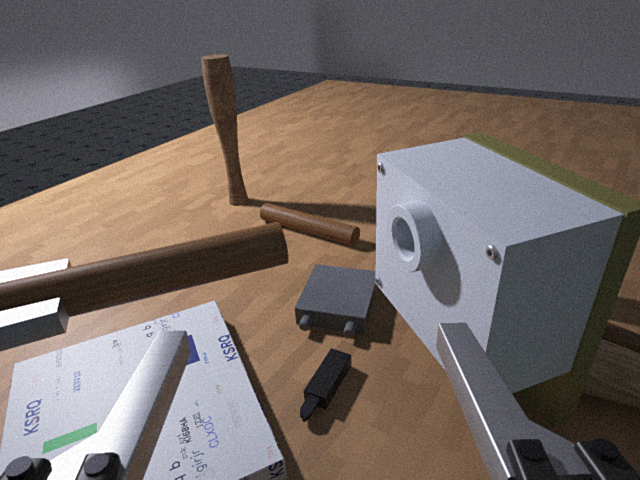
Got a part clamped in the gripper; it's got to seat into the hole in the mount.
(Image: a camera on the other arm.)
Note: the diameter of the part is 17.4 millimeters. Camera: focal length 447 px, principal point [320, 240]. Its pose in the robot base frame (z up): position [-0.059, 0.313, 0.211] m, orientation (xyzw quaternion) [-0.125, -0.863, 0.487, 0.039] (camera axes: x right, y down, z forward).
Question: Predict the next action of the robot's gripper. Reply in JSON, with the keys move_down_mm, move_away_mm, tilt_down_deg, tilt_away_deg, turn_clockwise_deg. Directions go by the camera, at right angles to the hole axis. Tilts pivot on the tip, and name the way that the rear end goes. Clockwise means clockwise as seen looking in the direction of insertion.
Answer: {"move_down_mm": 10.5, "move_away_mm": 9.7, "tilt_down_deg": 0, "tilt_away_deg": 0, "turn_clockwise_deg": 0}
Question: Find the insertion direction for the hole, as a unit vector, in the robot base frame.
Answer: [-1.00, -0.09, 0.00]
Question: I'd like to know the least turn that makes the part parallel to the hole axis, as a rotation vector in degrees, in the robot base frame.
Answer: [0, 0, 0]
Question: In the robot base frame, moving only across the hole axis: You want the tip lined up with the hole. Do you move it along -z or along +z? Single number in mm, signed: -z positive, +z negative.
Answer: 14.1
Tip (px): [282, 242]
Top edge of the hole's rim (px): [397, 219]
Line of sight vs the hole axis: 64 deg
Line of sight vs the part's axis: 79 deg
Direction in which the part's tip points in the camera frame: [0.94, -0.22, 0.26]
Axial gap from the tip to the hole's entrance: 56.5 mm
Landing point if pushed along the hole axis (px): [406, 213]
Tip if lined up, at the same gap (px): [283, 268]
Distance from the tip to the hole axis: 14.3 mm
